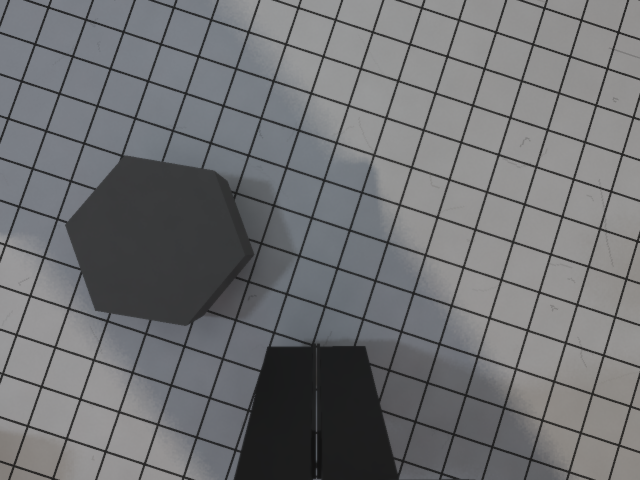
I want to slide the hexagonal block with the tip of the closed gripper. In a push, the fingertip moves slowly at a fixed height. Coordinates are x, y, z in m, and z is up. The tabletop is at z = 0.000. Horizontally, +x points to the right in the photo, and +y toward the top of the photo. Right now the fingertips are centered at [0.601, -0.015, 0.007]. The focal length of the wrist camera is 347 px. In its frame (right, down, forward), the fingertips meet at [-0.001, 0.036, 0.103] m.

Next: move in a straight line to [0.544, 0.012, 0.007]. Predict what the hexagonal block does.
It slides, and turns clockwise by about 55° (seen from above).

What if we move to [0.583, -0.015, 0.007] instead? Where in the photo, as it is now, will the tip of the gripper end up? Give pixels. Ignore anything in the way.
[256, 362]

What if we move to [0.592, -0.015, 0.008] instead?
[287, 363]

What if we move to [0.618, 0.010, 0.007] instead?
[375, 278]

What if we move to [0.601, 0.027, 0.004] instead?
[316, 222]
